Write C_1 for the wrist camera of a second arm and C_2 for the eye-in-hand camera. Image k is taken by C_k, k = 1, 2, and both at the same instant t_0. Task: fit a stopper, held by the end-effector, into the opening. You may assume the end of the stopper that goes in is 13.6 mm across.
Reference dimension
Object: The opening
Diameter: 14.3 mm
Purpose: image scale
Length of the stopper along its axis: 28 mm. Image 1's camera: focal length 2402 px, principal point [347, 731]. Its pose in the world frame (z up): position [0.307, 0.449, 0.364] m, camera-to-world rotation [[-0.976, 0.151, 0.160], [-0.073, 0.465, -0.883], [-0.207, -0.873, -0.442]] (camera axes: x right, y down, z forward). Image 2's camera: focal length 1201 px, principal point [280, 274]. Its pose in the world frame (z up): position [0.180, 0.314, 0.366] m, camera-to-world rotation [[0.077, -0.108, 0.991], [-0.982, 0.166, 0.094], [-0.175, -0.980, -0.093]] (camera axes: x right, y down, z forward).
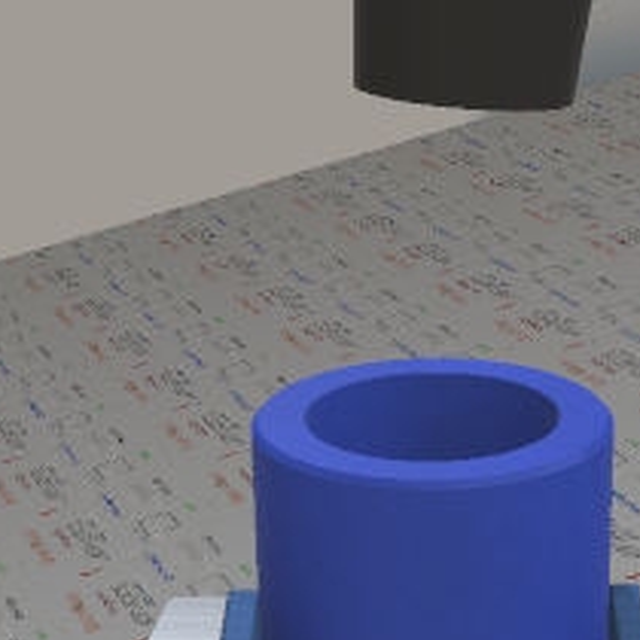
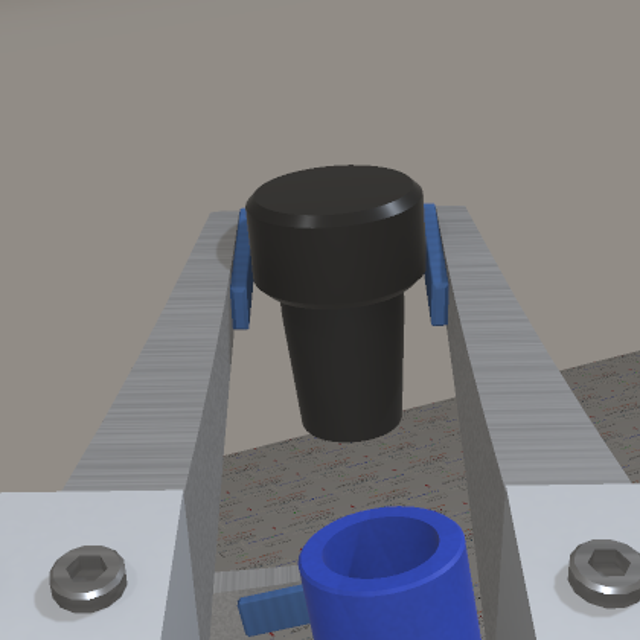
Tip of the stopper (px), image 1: [463, 93]
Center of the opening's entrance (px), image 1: [432, 415]
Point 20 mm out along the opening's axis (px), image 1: [429, 52]
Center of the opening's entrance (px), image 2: [380, 546]
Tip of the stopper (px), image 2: [351, 417]
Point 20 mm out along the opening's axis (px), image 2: [352, 394]
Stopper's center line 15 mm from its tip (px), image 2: [342, 297]
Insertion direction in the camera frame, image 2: [0.19, 0.94, 0.28]
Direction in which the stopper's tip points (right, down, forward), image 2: [0.09, 0.93, 0.37]
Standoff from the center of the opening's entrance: 17.9 mm
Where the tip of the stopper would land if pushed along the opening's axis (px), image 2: [377, 554]
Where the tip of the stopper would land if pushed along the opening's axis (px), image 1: [463, 417]

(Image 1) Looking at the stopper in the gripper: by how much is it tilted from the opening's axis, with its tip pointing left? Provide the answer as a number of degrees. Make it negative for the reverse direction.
5

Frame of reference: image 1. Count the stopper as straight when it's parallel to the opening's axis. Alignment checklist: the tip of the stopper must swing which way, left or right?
right

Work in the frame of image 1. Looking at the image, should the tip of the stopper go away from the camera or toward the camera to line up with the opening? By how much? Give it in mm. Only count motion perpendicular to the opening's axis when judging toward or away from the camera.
0.5 mm away

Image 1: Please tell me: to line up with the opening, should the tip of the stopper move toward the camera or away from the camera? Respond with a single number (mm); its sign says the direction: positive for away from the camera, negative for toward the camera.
0.5

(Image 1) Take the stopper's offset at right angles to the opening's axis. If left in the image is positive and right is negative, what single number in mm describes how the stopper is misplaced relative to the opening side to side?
-1.8 mm

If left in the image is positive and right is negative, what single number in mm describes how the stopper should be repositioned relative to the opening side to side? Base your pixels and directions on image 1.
+1.8 mm

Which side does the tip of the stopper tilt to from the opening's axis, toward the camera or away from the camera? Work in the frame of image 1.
Toward
